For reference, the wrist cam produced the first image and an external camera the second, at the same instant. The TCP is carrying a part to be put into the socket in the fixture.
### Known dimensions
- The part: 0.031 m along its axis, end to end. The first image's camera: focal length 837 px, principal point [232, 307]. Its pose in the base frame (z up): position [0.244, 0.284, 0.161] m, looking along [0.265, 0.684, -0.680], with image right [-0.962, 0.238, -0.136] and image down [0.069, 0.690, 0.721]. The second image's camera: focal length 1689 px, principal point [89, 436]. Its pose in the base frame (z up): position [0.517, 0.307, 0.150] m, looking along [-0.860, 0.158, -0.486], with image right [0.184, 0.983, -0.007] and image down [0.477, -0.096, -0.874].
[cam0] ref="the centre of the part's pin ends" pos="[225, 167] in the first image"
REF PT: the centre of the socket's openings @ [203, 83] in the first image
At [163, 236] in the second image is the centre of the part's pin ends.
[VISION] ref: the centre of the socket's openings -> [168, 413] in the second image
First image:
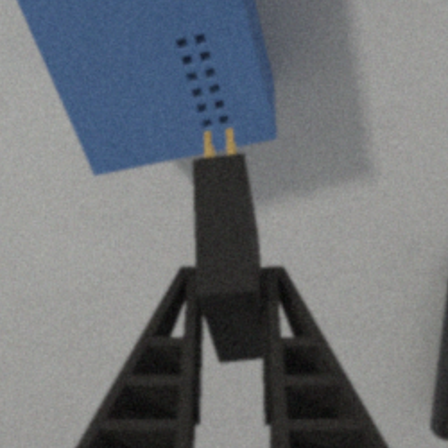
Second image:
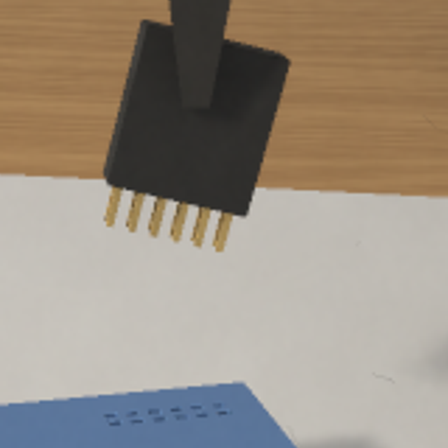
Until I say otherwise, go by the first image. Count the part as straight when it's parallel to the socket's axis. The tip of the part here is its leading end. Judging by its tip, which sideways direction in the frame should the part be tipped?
Right
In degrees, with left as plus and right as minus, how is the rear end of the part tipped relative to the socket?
-4.2°
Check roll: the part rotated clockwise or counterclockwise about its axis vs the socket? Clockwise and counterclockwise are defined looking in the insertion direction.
clockwise
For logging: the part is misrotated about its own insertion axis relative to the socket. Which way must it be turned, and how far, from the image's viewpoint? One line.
counterclockwise 6.4 degrees
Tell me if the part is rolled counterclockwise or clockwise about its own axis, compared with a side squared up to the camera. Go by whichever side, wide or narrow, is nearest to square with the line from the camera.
counterclockwise
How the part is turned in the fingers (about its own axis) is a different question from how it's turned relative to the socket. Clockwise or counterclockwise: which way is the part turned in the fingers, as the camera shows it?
counterclockwise
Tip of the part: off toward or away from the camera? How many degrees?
Toward, 15.4°
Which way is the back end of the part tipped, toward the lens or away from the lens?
Away from the lens
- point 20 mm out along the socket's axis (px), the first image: [200, 143]
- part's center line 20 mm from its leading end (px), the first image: [231, 268]
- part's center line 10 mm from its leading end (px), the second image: [179, 173]
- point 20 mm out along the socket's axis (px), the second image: [166, 292]
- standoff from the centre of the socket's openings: 28 mm
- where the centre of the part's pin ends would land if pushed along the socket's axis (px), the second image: [165, 403]
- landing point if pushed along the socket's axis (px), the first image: [228, 81]
